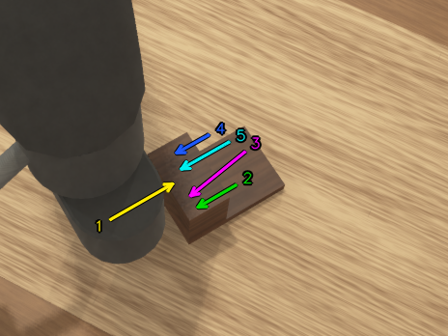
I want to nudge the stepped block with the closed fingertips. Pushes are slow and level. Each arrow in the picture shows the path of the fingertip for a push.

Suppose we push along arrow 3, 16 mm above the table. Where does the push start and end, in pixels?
From [244, 151] to [190, 195]

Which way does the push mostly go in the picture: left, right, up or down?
left

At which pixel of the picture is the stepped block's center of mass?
[198, 186]

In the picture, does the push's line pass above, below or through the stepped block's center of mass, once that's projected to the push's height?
Through it

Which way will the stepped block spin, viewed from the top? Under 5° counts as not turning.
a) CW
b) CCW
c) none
c
